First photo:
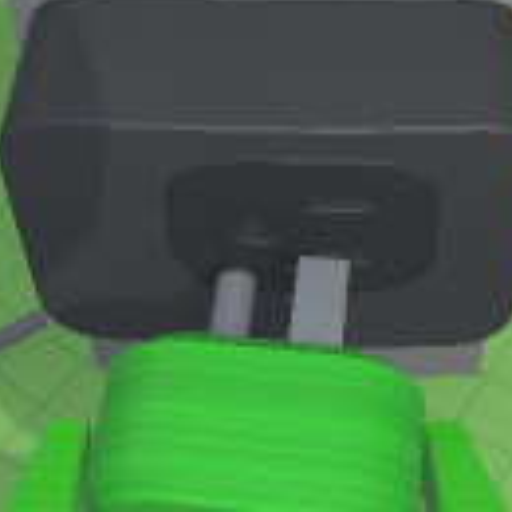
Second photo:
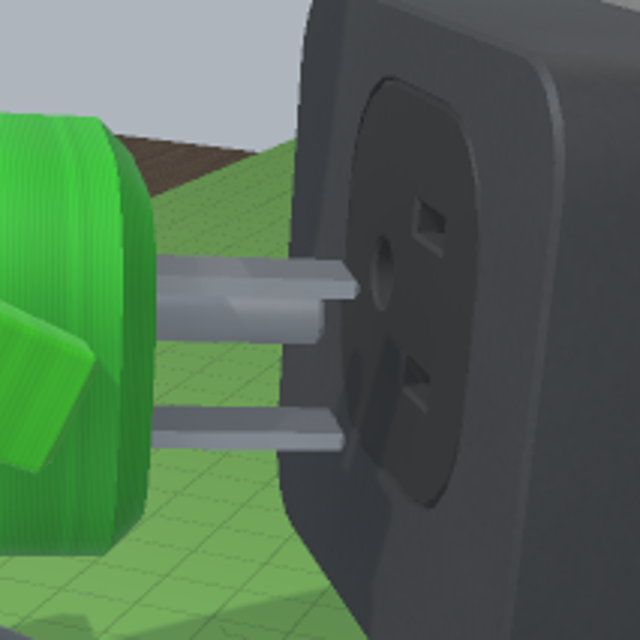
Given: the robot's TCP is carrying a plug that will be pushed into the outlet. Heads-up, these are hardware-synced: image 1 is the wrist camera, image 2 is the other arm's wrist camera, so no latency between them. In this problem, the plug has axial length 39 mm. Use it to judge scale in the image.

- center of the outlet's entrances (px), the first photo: (301, 232)
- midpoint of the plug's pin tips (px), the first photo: (283, 281)
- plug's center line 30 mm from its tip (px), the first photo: (254, 483)
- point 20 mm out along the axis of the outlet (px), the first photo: (297, 362)
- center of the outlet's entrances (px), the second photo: (402, 289)
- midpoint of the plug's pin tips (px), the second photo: (333, 337)
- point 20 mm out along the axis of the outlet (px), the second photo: (162, 287)
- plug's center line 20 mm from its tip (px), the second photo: (93, 331)
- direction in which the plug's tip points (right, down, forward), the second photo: [0.98, 0.00, 0.20]
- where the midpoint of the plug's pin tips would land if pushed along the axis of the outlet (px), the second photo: (389, 337)
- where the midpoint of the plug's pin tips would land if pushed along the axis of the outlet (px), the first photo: (284, 251)
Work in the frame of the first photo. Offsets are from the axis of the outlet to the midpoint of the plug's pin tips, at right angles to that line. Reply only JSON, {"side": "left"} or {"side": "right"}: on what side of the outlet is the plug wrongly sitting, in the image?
{"side": "left"}
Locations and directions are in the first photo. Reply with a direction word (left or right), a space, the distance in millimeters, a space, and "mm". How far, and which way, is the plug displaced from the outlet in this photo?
left 2 mm
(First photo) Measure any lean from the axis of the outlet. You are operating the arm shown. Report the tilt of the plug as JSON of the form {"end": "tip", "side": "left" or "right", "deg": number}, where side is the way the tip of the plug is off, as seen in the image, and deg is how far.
{"end": "tip", "side": "right", "deg": 4.0}
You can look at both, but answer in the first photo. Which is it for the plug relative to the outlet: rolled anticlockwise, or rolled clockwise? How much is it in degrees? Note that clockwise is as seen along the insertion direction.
clockwise, 1.8 degrees
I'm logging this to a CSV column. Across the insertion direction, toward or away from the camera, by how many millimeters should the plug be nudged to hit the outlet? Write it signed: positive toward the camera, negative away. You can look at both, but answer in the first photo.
5
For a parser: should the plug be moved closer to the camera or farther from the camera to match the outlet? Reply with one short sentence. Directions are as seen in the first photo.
It should be moved closer to the camera.
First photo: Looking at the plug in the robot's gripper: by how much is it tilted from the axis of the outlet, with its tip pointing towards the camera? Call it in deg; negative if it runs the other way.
0.0
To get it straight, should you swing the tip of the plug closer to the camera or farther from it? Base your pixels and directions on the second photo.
farther
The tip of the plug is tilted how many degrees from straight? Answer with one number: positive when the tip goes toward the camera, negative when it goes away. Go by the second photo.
+3.9°
